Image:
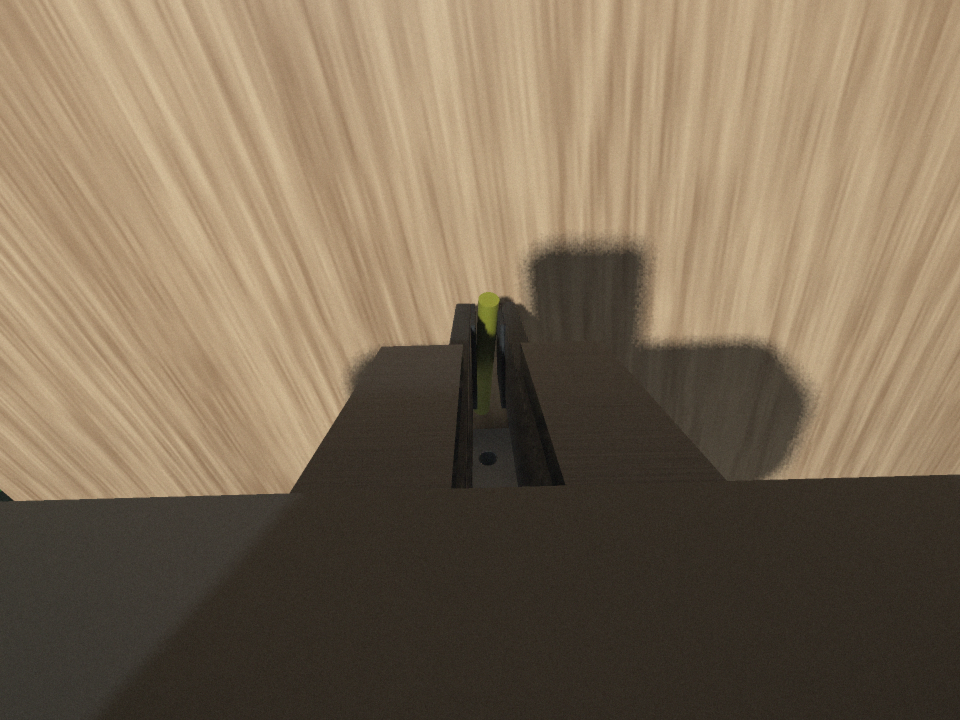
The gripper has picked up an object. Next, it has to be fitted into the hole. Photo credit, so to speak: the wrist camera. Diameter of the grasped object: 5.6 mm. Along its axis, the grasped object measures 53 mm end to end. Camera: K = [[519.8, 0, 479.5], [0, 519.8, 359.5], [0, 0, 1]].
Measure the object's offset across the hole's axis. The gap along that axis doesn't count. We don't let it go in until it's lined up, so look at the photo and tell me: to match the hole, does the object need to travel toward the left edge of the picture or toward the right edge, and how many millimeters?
Toward the right edge, 2 mm

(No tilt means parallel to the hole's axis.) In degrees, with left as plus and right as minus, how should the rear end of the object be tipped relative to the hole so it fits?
+3°

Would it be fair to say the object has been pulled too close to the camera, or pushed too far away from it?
pushed

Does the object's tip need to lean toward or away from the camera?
It needs to lean toward the camera.

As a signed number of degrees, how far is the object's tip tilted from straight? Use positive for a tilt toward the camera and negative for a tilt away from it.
-13°
